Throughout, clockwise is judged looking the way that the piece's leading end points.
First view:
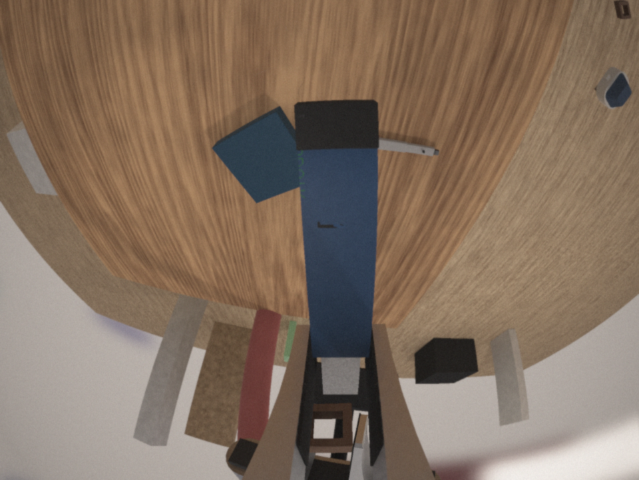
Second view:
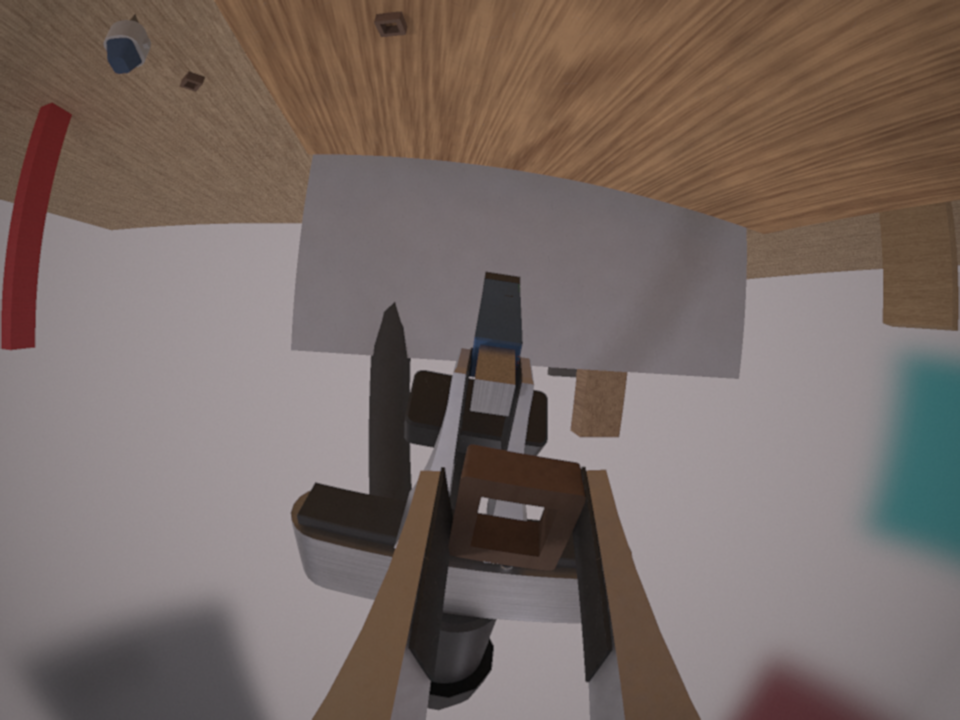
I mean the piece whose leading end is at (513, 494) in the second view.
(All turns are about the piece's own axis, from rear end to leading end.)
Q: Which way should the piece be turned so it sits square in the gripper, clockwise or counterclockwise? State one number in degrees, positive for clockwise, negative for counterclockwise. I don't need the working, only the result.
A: -12
